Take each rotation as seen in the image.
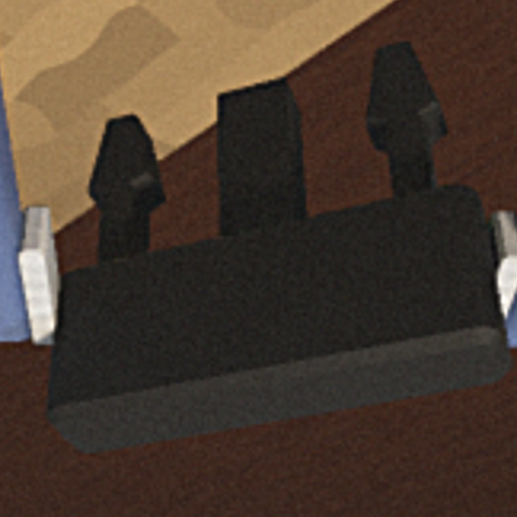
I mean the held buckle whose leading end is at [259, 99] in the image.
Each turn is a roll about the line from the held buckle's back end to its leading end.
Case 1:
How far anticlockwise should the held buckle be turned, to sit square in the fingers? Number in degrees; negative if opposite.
-21
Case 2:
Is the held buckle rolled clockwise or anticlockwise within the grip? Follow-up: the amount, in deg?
21° anticlockwise
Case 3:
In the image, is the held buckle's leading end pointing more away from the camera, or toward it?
away
